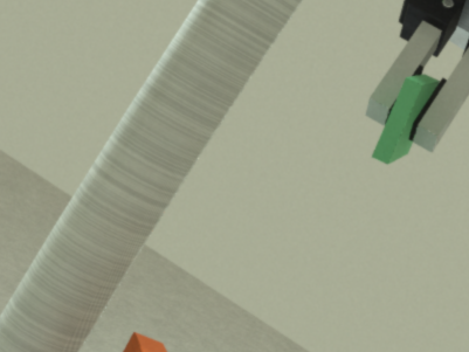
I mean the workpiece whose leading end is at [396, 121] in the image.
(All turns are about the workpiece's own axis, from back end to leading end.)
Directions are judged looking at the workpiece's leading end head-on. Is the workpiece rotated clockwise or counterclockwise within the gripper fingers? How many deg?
4.8° counterclockwise
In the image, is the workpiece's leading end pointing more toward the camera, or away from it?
Toward
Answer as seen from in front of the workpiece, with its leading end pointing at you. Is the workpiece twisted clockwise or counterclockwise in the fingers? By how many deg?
4.8° counterclockwise
